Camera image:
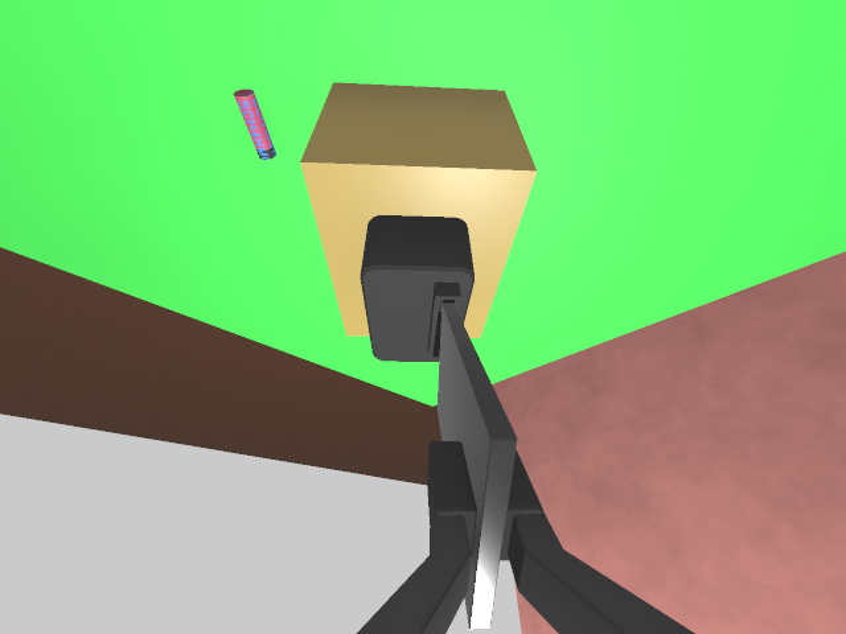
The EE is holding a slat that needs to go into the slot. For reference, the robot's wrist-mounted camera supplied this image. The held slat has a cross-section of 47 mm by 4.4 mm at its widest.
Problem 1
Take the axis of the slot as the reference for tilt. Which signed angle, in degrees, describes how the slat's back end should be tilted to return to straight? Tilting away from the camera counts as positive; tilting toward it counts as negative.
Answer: +35°
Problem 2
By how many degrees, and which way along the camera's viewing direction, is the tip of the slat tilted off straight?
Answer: 35° away from the camera
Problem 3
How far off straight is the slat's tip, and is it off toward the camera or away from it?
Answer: 35°, away from the camera
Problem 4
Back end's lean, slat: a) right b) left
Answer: a
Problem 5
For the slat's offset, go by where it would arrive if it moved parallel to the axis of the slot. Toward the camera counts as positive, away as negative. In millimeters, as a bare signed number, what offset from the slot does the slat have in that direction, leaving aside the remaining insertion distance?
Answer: 12.7
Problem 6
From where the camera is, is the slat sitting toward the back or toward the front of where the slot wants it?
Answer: front
